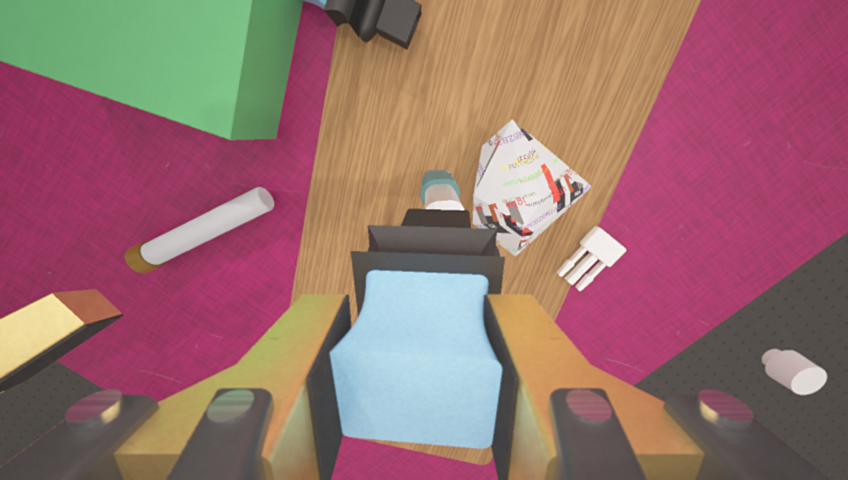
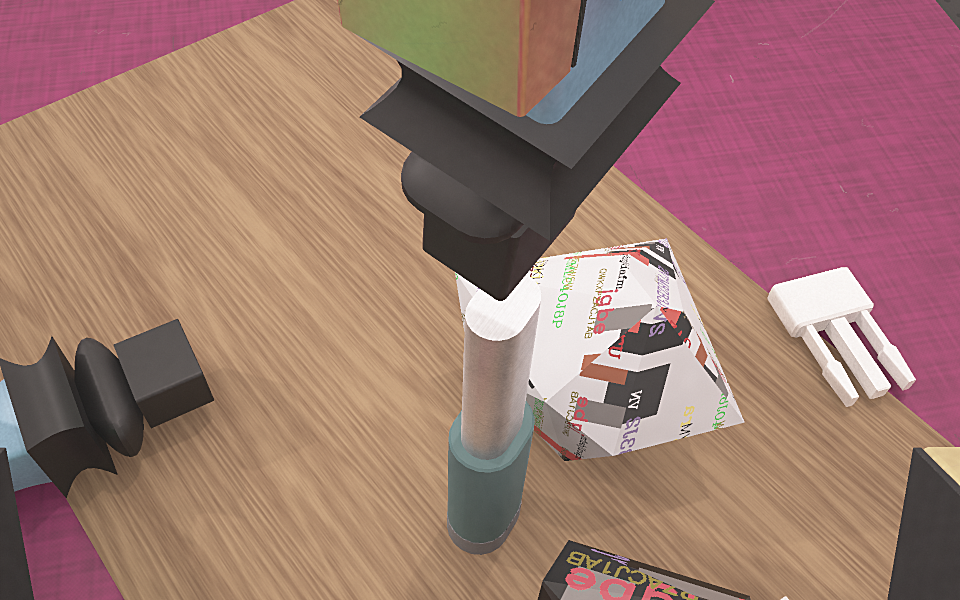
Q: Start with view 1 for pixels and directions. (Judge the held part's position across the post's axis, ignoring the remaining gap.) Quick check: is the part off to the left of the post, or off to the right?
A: It's off to the left.
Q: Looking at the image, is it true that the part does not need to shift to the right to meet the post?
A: No
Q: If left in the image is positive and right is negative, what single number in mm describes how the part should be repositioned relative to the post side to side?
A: -4 mm
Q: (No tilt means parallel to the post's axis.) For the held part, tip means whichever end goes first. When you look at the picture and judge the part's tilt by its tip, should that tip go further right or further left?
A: The tip should go further left.
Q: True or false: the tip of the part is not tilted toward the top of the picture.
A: False
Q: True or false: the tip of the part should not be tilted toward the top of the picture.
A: True
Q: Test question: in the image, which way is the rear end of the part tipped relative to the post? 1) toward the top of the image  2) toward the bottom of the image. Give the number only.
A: 2
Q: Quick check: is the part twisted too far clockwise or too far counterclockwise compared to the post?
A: clockwise
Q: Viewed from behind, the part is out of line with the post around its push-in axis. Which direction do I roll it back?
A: Counterclockwise
